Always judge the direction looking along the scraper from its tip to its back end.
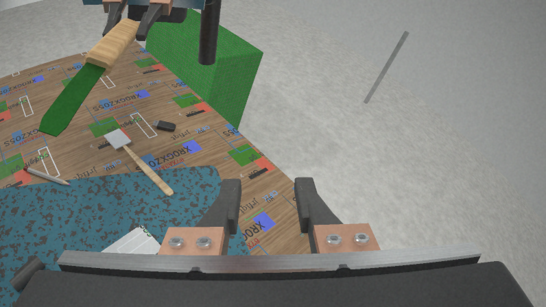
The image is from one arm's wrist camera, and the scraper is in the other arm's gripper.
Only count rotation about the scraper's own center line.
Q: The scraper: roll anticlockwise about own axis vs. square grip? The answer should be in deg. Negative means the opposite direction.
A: -19
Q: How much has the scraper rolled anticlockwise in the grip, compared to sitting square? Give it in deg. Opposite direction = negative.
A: -19
